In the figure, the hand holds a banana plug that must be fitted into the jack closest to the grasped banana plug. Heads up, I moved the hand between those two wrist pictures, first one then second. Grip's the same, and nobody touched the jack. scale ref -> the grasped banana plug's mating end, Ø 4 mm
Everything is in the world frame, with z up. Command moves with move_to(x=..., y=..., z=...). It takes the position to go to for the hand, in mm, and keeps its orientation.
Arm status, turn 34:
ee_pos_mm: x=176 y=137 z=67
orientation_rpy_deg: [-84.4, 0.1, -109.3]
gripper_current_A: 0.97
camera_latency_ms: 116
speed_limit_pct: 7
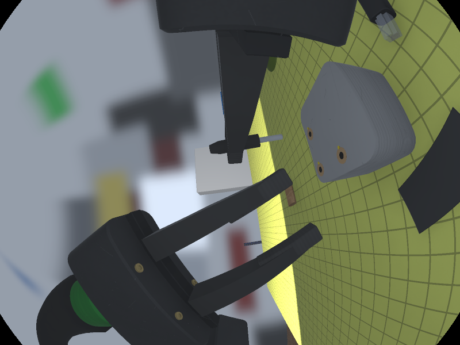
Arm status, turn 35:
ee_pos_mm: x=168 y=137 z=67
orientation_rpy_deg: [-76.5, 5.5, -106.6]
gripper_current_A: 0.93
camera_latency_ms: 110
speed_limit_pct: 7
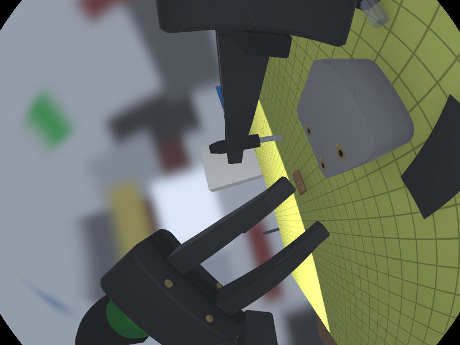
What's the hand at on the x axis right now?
168 mm
